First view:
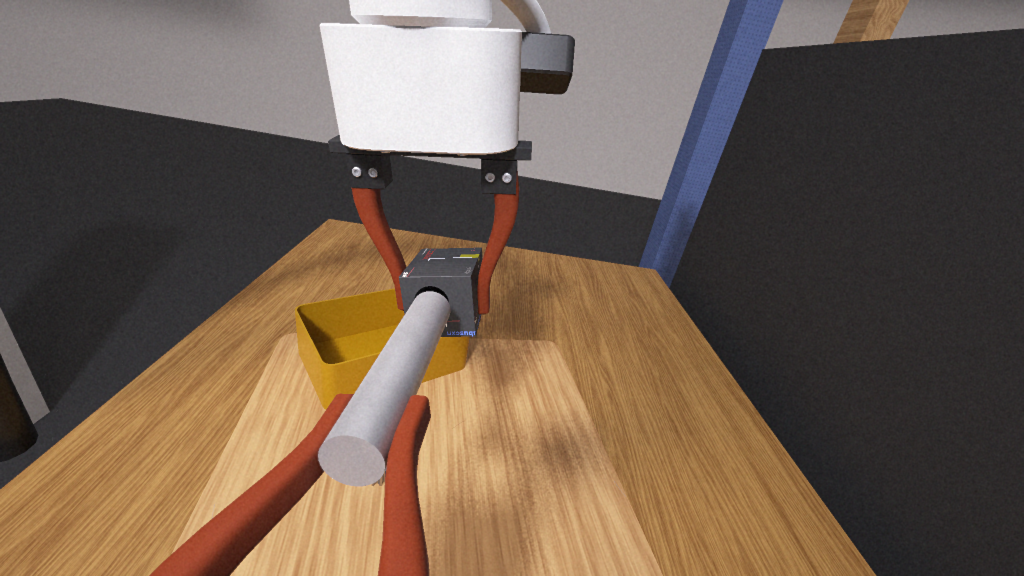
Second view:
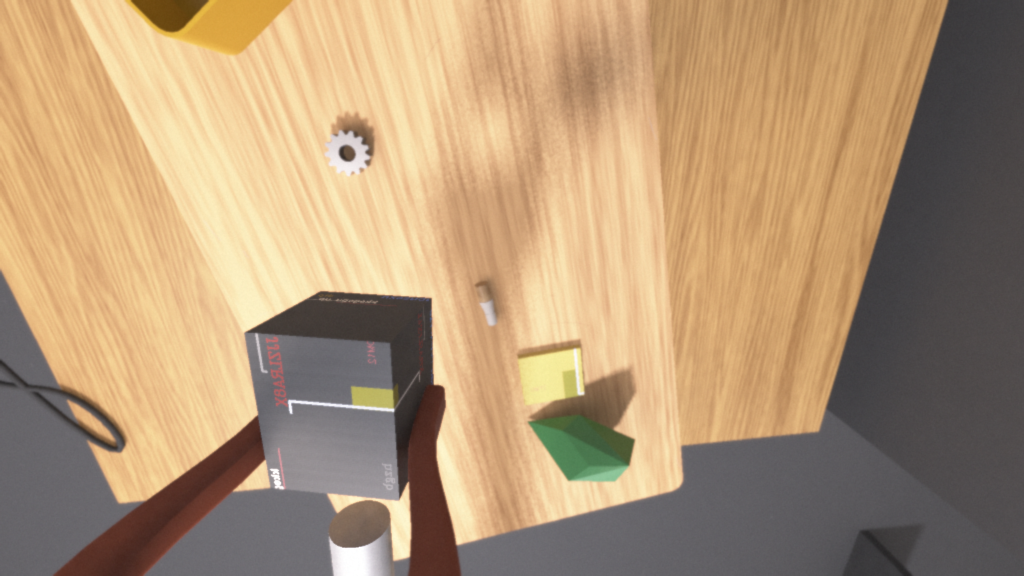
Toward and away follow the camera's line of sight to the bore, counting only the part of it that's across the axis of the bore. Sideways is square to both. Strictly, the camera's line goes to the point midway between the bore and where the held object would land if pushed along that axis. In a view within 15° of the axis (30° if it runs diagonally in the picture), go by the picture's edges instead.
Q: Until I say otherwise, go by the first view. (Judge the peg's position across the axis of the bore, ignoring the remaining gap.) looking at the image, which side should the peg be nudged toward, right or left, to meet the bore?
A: left

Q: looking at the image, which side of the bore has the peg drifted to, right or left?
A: right

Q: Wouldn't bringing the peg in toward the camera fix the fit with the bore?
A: No
